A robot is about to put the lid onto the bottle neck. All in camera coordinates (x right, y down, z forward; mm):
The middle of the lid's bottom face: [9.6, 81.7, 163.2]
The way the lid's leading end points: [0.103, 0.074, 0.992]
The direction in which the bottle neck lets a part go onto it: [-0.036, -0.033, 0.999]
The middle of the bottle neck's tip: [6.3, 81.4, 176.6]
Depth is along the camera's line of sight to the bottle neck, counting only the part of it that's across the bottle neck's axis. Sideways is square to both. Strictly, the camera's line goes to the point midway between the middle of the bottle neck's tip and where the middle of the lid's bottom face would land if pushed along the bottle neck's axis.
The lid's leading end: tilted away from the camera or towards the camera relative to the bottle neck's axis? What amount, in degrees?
7° away
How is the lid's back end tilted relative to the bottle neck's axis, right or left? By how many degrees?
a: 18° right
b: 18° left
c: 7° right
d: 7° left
d
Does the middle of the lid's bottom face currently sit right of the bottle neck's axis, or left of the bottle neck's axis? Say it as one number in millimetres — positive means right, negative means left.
+2.8
